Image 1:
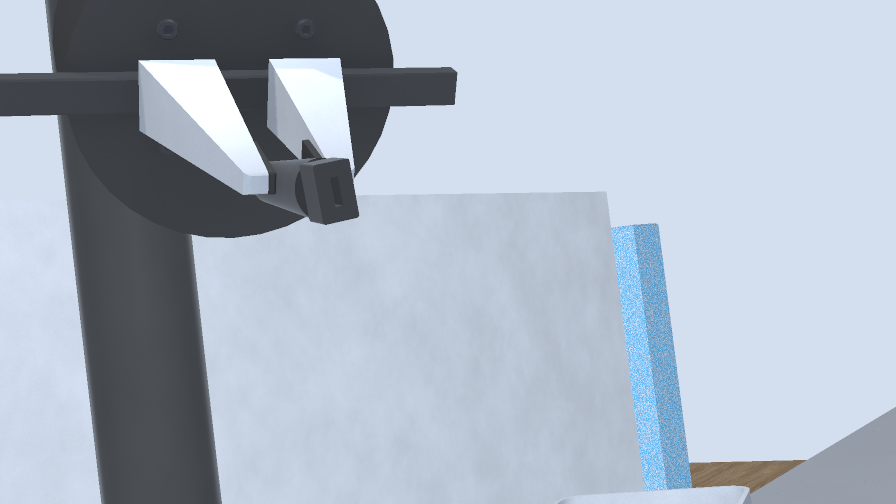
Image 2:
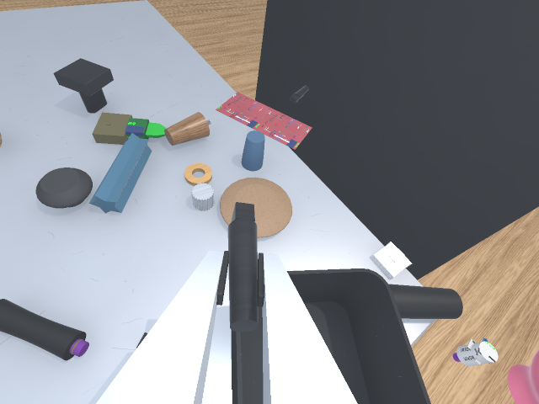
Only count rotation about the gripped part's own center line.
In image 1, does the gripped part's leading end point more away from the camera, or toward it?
toward

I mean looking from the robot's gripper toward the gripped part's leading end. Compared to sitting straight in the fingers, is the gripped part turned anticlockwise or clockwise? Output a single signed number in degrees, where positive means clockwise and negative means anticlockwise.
+9

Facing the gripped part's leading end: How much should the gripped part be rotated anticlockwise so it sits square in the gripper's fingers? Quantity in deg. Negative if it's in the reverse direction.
-9
